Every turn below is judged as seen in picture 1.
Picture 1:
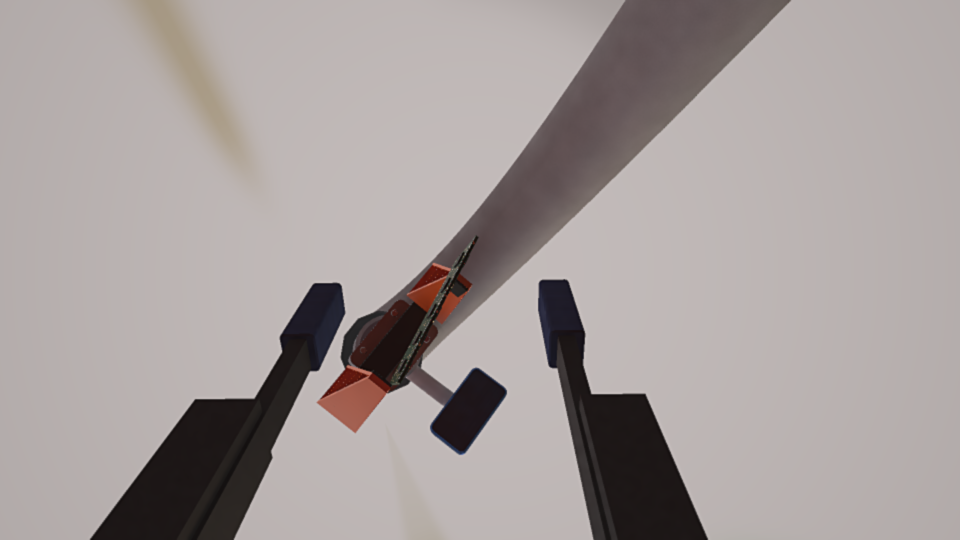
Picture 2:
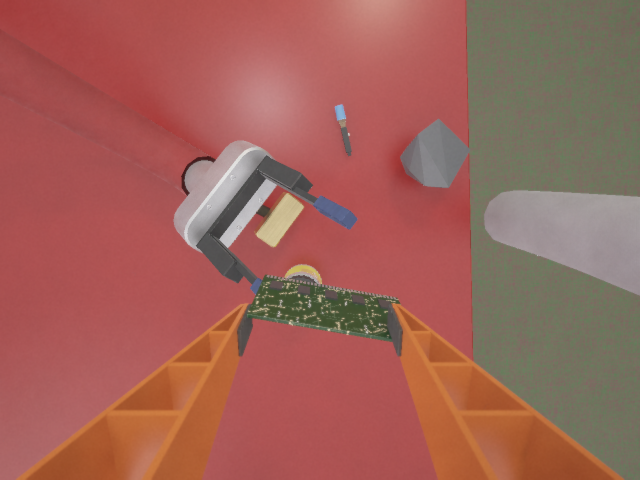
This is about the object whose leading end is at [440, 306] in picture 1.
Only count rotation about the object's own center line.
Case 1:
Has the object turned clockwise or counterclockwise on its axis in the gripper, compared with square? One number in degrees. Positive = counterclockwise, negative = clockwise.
+10.6
